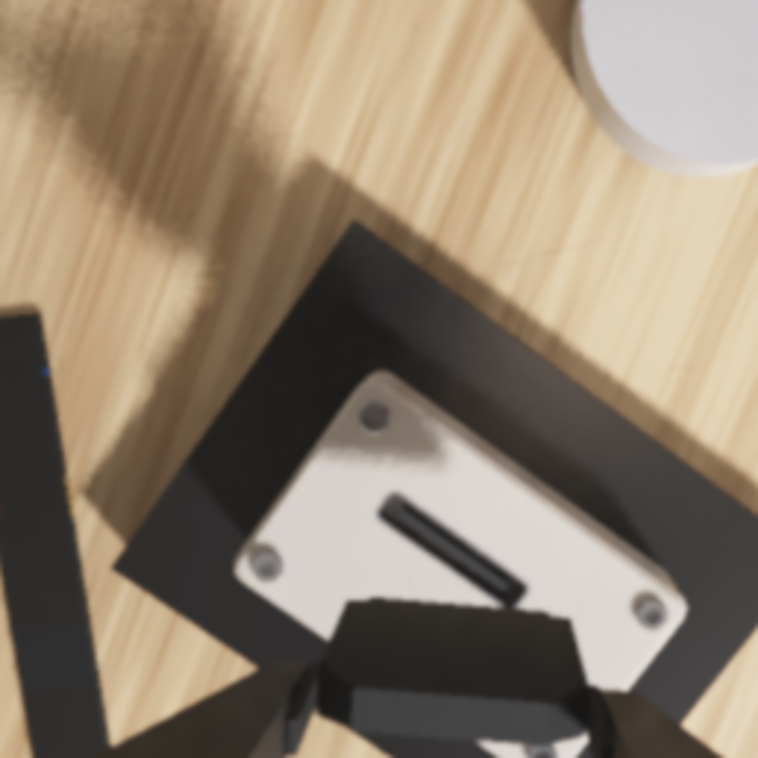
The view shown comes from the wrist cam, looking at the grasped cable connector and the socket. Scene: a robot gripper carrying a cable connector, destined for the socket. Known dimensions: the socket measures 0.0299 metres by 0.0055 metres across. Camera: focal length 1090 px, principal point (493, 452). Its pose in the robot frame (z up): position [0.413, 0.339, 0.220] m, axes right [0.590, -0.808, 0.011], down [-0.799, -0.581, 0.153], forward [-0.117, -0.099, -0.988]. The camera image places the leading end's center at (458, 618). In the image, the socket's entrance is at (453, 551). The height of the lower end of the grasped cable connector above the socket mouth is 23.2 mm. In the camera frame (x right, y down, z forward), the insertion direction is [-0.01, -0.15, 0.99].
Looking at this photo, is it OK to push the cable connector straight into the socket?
No. Roll the cable connector 31.0° clockwise, as seen from its tail end. Shift the cable connector 1.3 mm left and 4.9 mm up in the image. Then guide it straight in.
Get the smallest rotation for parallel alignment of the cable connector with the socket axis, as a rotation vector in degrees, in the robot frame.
[0, 0, 0]
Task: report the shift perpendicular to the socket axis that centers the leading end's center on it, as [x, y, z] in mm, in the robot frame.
[3.2, 4.0, 0.0]
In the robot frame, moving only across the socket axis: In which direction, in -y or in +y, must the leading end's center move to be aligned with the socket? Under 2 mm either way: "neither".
+y
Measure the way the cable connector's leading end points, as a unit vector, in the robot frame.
[0.00, 0.00, -1.00]
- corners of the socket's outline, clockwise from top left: (393, 490), (530, 587), (511, 611), (375, 515)
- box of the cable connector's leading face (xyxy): [363, 595, 552, 640]
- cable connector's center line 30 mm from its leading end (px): (453, 688)
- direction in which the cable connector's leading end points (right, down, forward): [-0.01, -0.15, 0.99]
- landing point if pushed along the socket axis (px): (460, 578)
